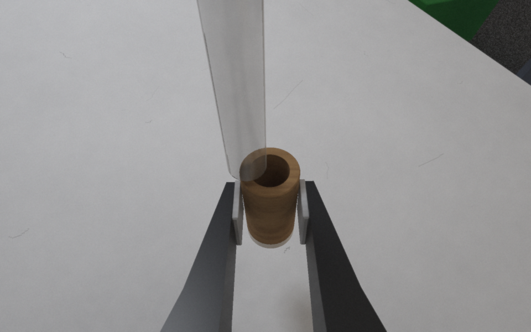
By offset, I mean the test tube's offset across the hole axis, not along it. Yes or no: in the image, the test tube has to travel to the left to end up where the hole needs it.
No
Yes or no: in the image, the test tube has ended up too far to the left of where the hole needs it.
Yes
